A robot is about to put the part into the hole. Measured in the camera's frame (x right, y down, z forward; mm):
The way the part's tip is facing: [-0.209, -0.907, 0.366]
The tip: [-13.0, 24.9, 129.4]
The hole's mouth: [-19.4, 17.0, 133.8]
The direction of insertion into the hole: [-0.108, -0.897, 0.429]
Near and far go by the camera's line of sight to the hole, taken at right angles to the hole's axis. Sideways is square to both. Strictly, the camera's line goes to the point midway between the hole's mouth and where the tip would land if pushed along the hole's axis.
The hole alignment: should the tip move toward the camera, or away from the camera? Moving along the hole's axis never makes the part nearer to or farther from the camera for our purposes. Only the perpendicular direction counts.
away

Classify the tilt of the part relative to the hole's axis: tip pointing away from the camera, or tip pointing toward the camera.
toward

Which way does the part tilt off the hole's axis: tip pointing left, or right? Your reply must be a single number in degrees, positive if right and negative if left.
-6.2

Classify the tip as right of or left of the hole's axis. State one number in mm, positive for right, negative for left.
+5
